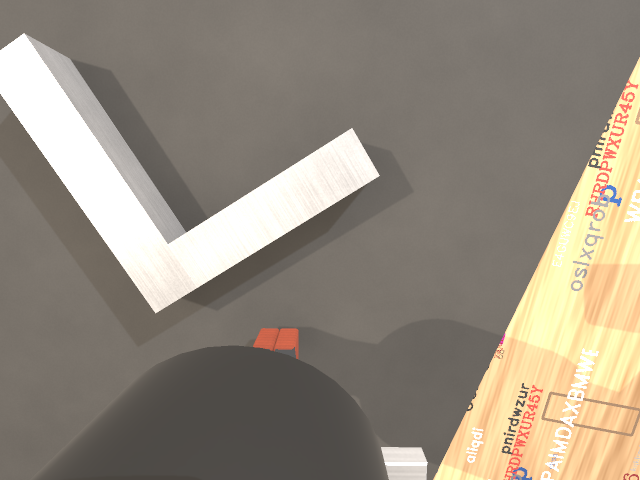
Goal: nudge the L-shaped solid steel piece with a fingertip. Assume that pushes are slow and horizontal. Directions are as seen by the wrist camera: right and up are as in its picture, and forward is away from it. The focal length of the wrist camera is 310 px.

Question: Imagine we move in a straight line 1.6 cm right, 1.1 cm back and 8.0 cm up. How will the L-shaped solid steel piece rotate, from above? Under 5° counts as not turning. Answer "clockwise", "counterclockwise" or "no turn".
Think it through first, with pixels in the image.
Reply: The push goes from (279, 344) to (310, 183).
In the image, it goes mostly up.
The center of mass is at (182, 194).
The push's line passes right of the center of mass.
Pushing up, right of the center of mass, turns it counterclockwise.
Answer: counterclockwise

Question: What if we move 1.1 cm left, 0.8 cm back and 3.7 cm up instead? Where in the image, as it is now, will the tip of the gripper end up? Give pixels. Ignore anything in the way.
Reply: (254, 272)
